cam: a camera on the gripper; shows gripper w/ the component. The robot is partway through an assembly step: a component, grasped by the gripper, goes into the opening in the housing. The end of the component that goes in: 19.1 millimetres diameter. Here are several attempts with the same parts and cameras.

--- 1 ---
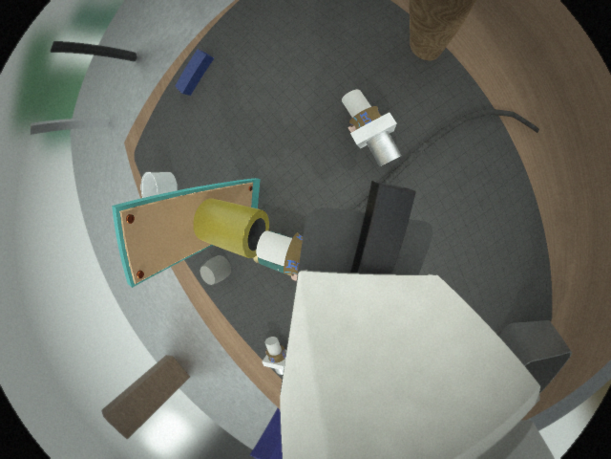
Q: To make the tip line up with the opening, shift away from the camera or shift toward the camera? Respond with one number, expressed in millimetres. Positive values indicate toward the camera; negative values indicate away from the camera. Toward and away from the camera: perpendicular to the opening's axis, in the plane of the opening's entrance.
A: -2.6
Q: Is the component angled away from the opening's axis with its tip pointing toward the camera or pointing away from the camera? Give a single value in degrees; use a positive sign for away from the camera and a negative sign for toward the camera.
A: -6.1
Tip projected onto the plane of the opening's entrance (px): [253, 241]

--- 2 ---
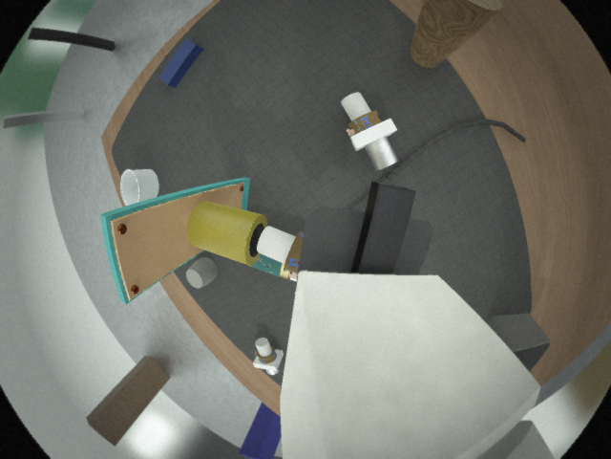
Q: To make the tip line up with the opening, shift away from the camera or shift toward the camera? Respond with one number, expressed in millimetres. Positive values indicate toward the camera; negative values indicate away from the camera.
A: -0.9
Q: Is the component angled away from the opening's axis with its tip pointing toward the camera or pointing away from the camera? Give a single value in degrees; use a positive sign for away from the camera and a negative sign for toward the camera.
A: -3.2
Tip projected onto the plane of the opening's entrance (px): [257, 237]
